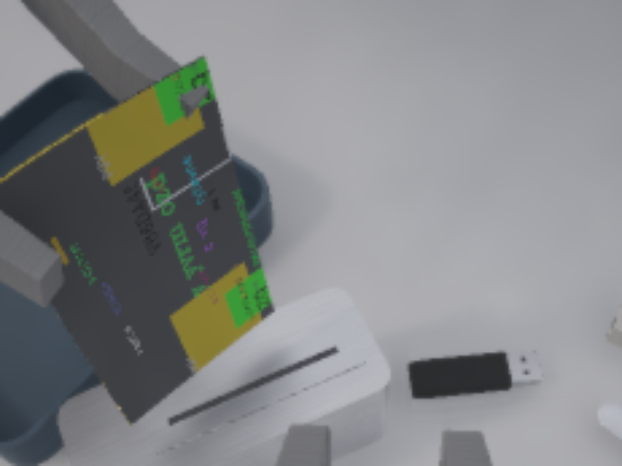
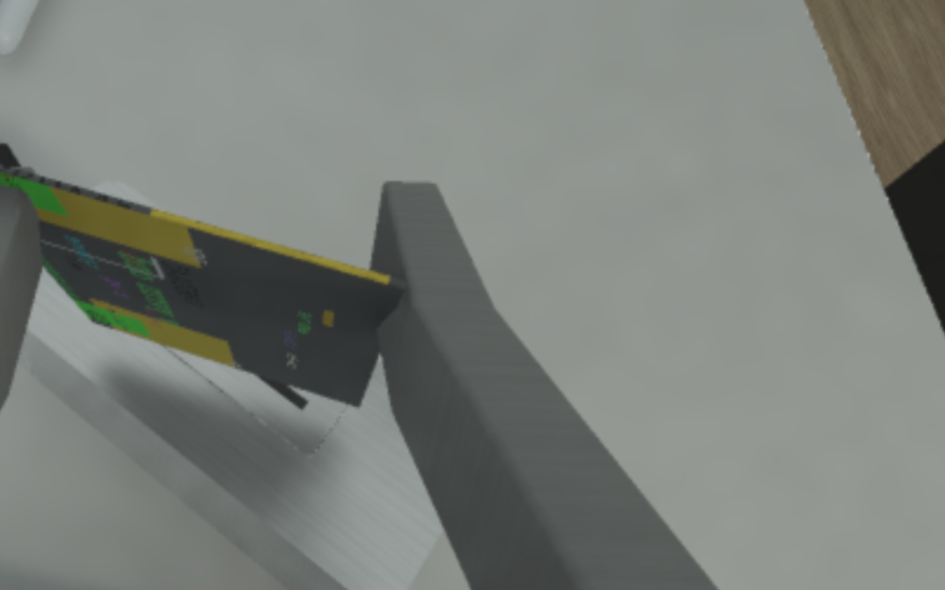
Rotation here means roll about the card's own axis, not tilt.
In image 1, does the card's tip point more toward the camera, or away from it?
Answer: away

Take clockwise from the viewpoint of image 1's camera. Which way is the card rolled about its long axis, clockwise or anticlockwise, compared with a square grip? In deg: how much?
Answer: 16.3° clockwise

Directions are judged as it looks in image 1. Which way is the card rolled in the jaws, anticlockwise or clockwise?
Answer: clockwise

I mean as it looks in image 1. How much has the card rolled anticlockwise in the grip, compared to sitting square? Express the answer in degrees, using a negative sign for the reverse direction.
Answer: -16.3
